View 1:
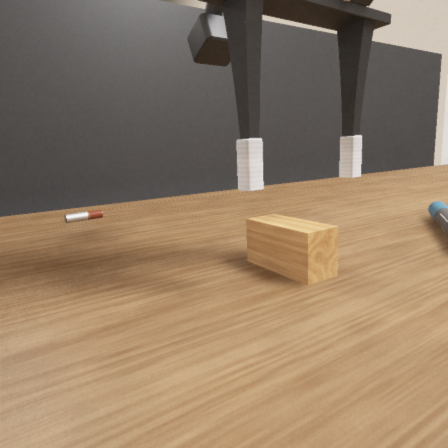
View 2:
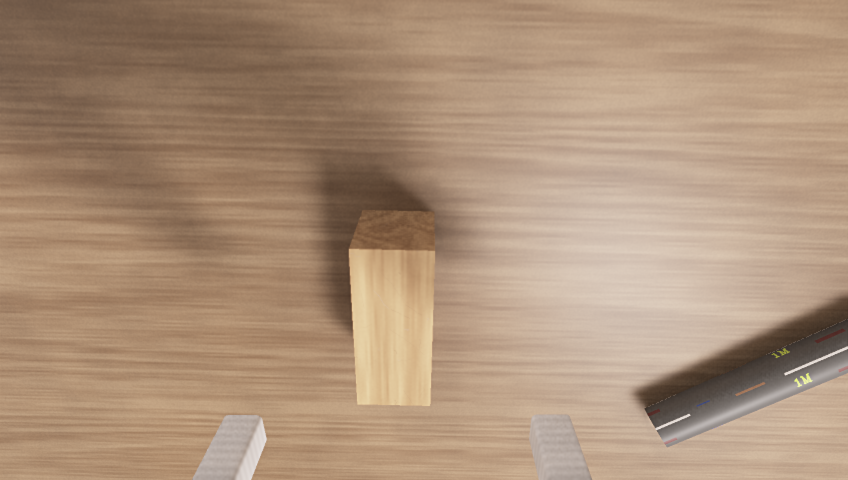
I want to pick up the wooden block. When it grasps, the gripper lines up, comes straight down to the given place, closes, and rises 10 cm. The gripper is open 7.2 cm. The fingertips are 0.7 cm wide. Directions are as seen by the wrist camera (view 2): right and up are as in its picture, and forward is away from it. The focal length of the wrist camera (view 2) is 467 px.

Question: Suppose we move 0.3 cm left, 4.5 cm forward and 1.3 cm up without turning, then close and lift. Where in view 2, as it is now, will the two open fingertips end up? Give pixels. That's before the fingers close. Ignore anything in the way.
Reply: (297, 343) and (493, 342)

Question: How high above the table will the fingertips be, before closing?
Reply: 0.9 cm

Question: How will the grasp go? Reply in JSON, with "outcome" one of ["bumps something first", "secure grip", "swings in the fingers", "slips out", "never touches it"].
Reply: {"outcome": "secure grip"}

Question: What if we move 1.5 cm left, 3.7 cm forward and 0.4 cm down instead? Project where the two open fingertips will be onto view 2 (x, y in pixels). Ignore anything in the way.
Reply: (259, 395) and (463, 395)

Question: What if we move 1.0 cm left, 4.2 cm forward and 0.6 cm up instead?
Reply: (278, 365) and (476, 364)

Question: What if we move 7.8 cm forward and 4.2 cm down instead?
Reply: (325, 451) and (489, 450)

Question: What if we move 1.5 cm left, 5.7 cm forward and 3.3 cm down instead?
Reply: (276, 452) and (458, 452)

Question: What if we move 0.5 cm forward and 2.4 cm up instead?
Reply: (270, 336) and (525, 334)

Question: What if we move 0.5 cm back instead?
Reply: (257, 436) and (534, 435)
